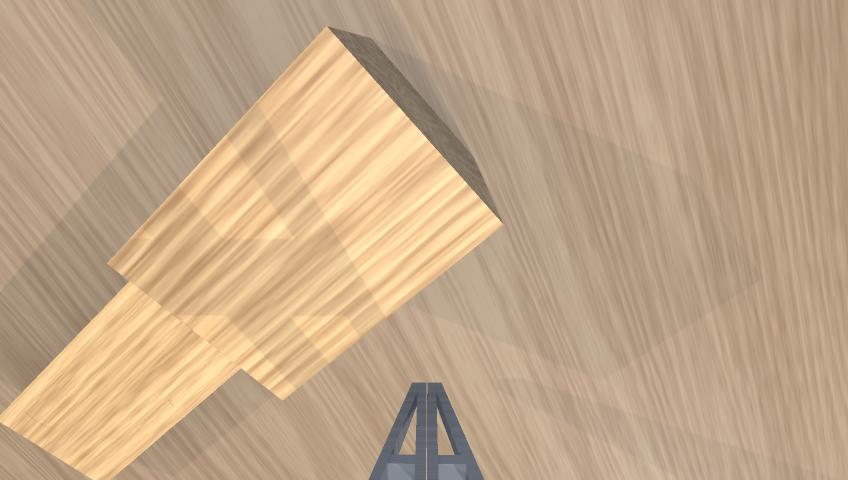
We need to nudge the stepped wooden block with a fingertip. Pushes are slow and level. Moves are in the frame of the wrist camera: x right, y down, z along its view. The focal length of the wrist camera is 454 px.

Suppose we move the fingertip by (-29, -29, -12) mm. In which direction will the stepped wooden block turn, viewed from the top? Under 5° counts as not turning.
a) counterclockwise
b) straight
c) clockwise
b
